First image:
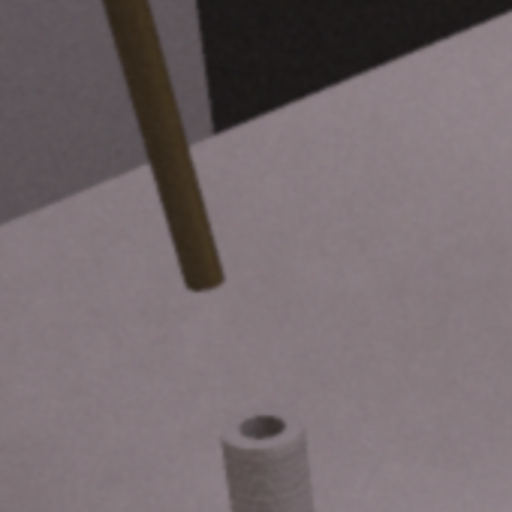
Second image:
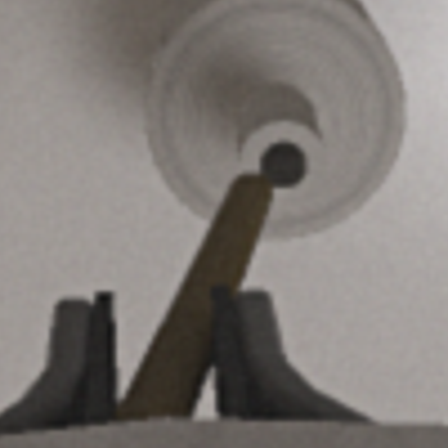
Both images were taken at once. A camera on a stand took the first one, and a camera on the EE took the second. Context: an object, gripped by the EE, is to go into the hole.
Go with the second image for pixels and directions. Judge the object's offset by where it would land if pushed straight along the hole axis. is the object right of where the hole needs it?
no
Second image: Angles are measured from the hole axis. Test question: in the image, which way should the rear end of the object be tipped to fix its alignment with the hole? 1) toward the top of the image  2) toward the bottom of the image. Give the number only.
2
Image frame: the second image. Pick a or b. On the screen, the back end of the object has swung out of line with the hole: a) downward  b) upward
b
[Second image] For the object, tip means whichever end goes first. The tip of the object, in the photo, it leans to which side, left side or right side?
right
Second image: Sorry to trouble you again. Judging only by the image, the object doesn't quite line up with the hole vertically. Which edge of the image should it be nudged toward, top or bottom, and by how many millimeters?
Bottom, 2.9 mm
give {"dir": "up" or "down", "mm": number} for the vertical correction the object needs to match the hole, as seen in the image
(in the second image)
{"dir": "down", "mm": 2.9}
